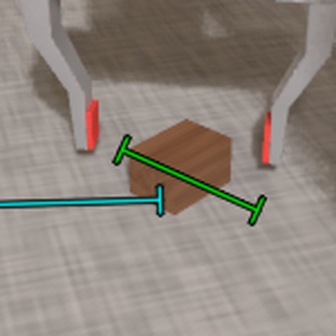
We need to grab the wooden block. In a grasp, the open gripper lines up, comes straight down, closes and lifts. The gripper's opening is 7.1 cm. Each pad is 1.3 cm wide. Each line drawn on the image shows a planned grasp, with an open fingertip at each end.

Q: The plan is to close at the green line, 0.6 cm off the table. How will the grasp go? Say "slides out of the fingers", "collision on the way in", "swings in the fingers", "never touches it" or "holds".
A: holds
